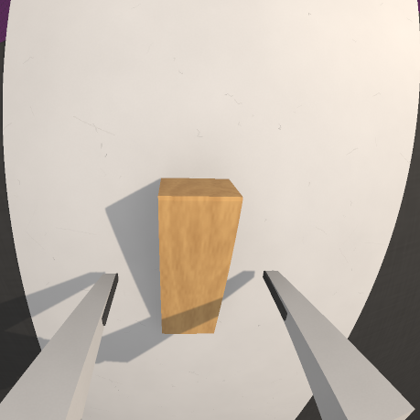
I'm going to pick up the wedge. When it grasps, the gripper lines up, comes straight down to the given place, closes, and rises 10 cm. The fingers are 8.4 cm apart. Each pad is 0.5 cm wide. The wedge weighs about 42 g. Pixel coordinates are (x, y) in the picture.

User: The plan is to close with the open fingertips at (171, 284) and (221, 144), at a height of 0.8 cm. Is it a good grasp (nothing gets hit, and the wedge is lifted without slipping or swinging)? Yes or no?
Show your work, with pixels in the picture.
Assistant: Way in: a finger hits the wedge at (167, 291).
Answer: No
